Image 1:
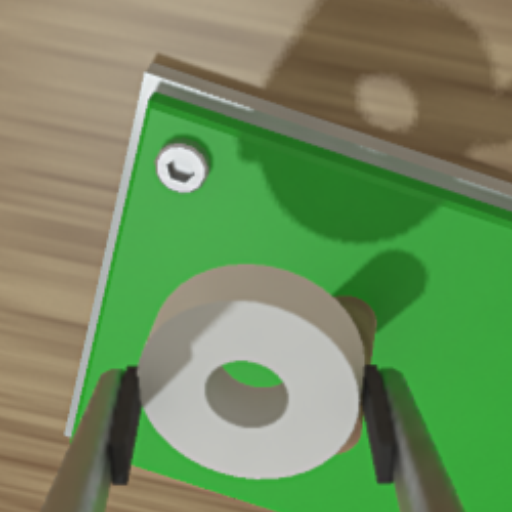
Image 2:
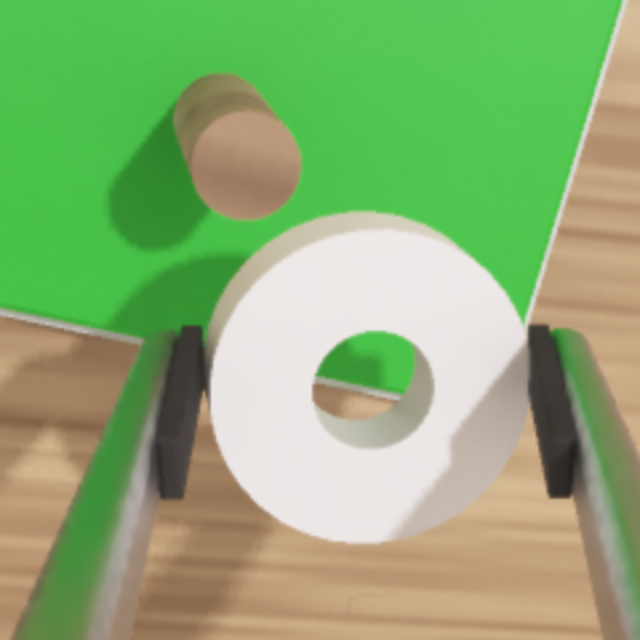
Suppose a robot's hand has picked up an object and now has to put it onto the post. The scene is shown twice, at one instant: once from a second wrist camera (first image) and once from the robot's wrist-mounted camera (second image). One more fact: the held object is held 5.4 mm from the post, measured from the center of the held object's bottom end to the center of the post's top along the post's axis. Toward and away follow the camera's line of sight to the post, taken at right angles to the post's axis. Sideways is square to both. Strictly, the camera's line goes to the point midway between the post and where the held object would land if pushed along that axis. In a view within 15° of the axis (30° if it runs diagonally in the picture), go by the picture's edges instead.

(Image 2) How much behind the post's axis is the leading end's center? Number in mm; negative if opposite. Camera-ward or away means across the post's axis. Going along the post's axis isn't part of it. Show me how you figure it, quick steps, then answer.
Image 2: leading end at x=357, y=363, post at x=246, y=166
Image 1: leading end at x=257, y=354, post at x=326, y=427
Let g be the gap along the axis, d the offset away from image 2's camera, and s the offset to the right in image 2
s ≈ 0.1 mm
In image 2 it looks 14.6 mm out along the axis: 0.2 g + 0.98 d = 14.6
In image 1 it looks -5.6 mm out along the axis: 0.63 g - 0.65 d + 0.42 s = -5.6
Solving: g = 5.3 mm, d = 13.8 mm
Final answer: +13.8
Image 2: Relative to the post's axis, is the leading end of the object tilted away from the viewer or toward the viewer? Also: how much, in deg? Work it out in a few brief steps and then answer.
If it were straight, the object would be seen about 19° from end-on
It's seen about 18° from end-on
Its tail end leans 19 - 18 = 1° toward the viewer, so its leading end points away from the viewer
Final answer: 1° away
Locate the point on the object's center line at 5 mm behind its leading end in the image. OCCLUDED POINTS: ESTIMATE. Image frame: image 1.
x=248, y=387
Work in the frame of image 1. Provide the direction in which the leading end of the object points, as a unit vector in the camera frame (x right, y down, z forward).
[0.16, -0.62, 0.77]
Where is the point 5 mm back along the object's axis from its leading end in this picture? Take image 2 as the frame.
x=370, y=385
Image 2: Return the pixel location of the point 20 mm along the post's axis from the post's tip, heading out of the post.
x=282, y=232
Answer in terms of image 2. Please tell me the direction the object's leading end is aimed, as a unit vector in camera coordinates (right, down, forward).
[-0.17, -0.28, 0.95]
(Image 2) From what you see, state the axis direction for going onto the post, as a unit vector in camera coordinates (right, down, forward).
[-0.17, -0.30, 0.94]
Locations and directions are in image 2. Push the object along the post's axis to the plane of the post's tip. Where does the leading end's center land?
x=344, y=340
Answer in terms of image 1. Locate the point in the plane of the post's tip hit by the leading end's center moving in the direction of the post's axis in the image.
x=266, y=323
